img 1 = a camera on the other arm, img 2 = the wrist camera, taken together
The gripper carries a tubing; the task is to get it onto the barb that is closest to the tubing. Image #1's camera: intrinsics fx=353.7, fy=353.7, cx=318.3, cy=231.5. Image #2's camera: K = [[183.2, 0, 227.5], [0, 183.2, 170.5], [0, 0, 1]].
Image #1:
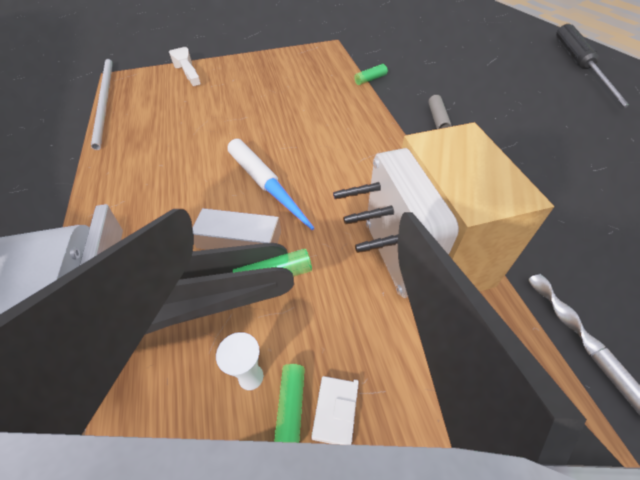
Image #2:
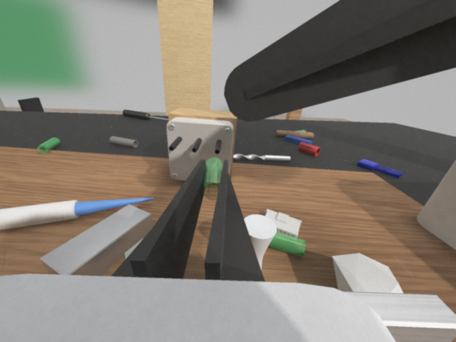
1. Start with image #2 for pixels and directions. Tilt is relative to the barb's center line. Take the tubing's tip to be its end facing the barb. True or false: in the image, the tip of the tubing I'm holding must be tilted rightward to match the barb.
True
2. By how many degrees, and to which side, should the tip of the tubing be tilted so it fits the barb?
4° to the right
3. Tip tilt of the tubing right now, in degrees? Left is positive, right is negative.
+4°
